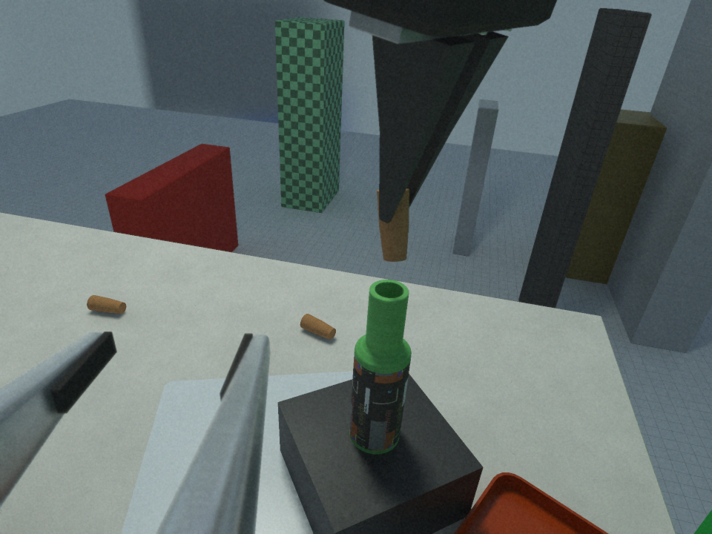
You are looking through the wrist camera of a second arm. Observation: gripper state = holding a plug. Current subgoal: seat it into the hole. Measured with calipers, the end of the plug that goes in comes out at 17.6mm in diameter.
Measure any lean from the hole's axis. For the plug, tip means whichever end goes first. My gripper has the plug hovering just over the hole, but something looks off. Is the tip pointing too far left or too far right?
Too far right.

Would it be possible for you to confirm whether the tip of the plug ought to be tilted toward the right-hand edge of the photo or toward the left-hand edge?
It ought to be tilted toward the left-hand edge.

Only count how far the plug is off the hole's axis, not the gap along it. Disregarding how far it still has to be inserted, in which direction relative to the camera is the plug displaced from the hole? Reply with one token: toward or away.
toward

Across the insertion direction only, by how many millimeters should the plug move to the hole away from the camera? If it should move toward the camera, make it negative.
+3.9 mm

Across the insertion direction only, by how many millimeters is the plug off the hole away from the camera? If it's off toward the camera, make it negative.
-3.9 mm

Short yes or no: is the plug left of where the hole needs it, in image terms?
No

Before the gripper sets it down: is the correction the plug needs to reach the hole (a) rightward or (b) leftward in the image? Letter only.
b

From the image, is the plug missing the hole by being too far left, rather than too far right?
No

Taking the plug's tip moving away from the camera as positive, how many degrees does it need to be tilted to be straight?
15.9°

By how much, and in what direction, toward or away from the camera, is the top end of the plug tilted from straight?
15.9° away from the camera

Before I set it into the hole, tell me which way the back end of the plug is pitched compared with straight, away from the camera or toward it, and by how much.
Away from the camera by 15.9°
